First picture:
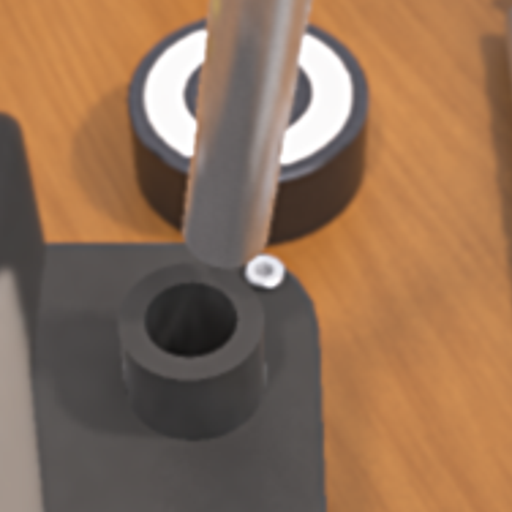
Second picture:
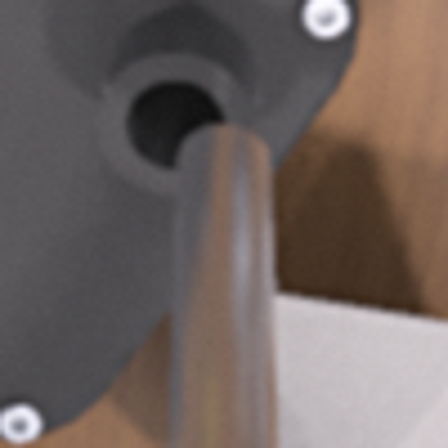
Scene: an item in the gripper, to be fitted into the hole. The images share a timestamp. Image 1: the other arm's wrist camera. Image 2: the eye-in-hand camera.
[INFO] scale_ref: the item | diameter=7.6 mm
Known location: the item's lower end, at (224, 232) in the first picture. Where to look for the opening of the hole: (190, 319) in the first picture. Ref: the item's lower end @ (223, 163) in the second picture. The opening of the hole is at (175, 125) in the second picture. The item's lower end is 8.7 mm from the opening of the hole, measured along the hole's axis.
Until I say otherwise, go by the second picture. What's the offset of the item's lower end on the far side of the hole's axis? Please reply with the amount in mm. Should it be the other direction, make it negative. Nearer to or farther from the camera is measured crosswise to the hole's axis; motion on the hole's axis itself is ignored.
-1

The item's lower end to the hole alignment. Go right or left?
left

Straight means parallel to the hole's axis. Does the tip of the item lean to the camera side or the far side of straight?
It leans to the camera side, by 7°.

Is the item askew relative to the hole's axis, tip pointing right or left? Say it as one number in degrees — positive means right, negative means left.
-4

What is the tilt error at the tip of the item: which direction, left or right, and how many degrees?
Left, 4°

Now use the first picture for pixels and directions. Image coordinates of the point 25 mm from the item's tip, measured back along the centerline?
(252, 49)

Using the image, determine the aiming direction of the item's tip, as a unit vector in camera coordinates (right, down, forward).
[-0.06, 0.61, 0.79]

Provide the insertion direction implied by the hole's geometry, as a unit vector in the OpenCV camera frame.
[0.05, 0.68, 0.74]

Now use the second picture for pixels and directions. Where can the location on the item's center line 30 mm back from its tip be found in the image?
(224, 399)

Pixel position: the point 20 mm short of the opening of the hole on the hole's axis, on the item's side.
(158, 234)

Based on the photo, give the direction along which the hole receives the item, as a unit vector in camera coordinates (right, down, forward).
[-0.01, -0.42, 0.91]

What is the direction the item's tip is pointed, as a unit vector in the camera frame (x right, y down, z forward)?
[-0.06, -0.54, 0.84]

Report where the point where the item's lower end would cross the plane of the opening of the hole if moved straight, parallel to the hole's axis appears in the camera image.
(228, 118)

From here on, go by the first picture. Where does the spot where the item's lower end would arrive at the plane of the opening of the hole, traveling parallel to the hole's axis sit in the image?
(227, 292)

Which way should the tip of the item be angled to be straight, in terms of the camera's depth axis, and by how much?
Toward the camera, 5°

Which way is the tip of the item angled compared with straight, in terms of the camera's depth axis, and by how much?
Away from the camera, 5°
